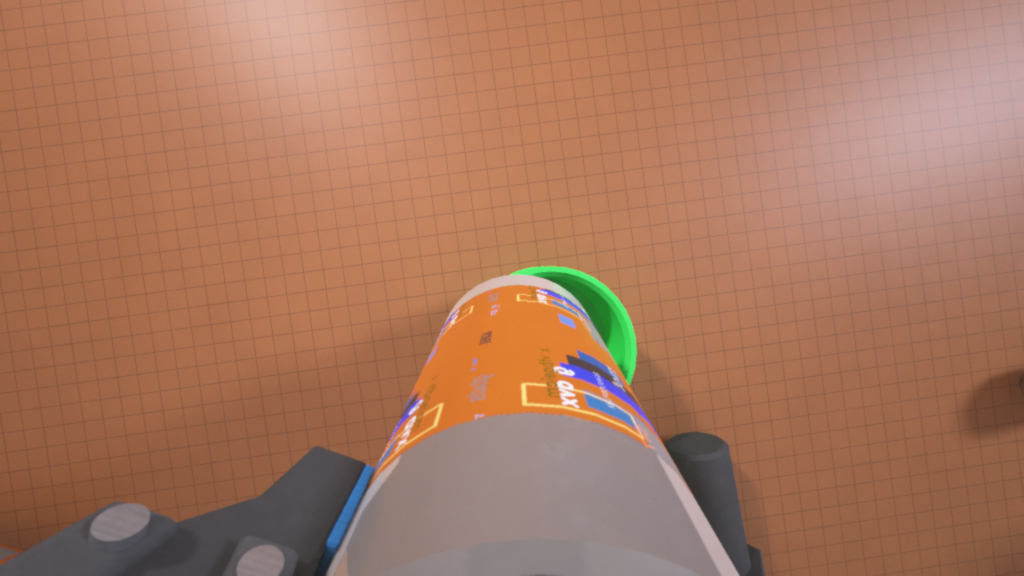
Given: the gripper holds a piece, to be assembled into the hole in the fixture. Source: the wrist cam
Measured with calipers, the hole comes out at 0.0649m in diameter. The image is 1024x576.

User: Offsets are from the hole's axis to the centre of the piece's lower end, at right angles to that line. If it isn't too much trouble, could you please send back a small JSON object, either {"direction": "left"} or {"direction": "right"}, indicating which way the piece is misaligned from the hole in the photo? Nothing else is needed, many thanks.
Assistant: {"direction": "left"}
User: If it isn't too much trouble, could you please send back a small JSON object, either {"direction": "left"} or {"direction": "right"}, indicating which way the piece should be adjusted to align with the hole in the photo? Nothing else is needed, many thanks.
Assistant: {"direction": "right"}
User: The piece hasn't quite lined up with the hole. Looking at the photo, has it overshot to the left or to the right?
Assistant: It has overshot to the left.
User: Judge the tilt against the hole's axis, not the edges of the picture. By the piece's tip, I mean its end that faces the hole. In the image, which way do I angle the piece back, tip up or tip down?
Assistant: Tip down
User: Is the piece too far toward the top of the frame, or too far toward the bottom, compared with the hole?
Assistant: Too far toward the top
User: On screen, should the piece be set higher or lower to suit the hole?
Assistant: lower
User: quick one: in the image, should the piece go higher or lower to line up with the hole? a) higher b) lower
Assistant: b
